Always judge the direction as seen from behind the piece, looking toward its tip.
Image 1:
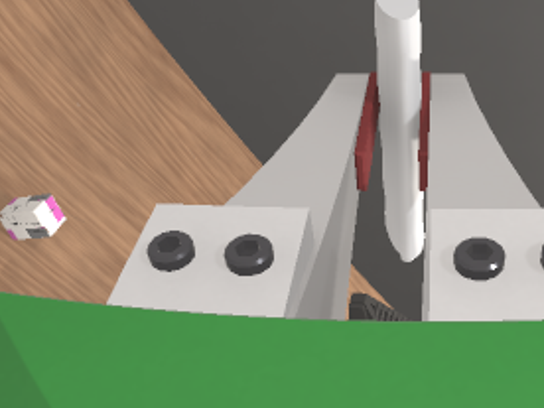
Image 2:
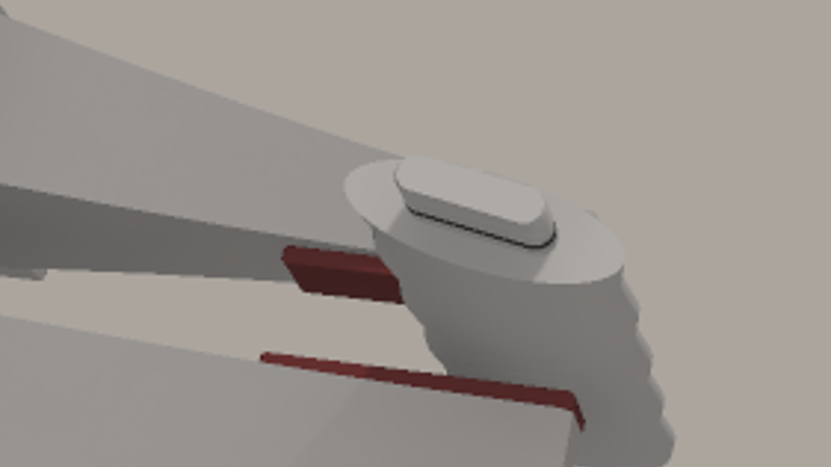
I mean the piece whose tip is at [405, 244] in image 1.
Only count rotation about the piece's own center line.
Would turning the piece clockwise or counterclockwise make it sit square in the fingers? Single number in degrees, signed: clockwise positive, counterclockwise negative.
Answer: 10
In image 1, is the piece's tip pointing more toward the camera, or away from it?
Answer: Away
